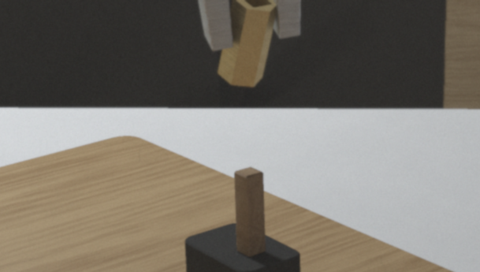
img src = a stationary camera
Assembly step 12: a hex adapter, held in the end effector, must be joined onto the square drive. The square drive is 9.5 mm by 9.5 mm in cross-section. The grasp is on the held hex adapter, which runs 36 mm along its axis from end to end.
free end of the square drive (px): [248, 171]
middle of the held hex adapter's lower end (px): [239, 75]
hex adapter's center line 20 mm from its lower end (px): [248, 34]
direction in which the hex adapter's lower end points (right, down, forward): [-0.19, 0.80, 0.57]
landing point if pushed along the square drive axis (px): [243, 173]
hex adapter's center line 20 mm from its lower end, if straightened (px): [238, 29]
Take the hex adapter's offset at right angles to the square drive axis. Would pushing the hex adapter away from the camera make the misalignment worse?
No
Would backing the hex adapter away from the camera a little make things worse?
No
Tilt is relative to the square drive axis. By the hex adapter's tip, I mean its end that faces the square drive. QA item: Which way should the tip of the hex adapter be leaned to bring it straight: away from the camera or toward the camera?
The tip should be leaned 14.3° toward the camera.
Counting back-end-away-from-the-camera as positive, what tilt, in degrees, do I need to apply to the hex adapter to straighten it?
14.3 degrees
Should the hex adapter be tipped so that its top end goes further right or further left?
left
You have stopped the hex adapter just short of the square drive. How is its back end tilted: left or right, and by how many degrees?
Right, 12.0°
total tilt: 18.6 degrees
